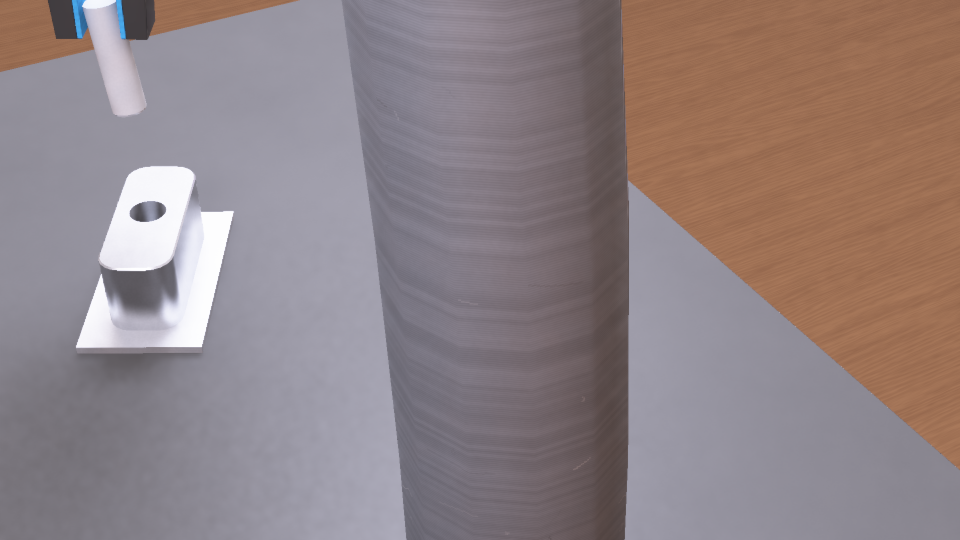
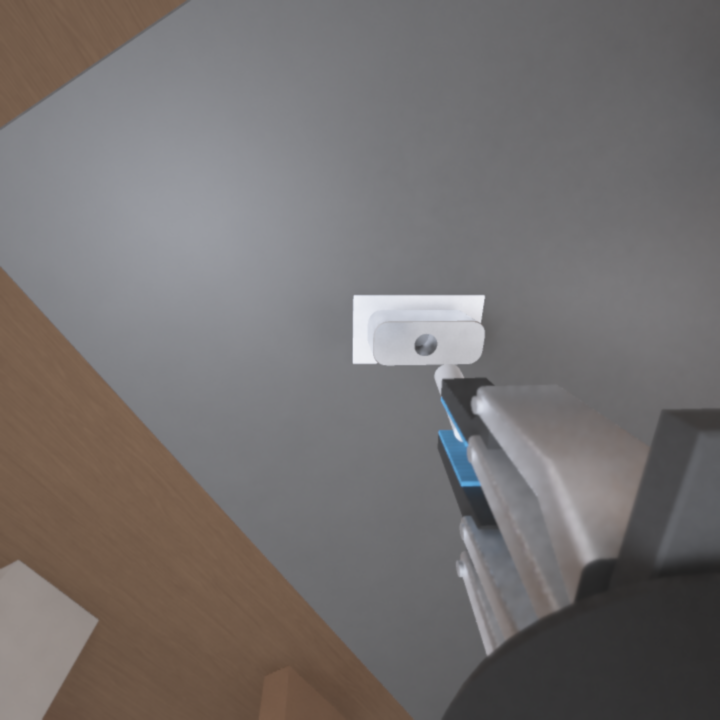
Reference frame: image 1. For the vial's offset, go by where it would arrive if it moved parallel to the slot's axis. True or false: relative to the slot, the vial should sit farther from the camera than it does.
False

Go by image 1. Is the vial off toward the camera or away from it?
away

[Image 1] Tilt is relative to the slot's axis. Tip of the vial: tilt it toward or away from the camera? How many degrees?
Away, 7.1°

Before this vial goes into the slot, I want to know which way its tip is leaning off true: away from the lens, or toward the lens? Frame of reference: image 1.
Toward the lens

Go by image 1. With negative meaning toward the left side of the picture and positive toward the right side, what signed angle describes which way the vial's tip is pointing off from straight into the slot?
+4.8°

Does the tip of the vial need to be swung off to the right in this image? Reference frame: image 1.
No.

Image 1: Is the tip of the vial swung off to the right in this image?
Yes.
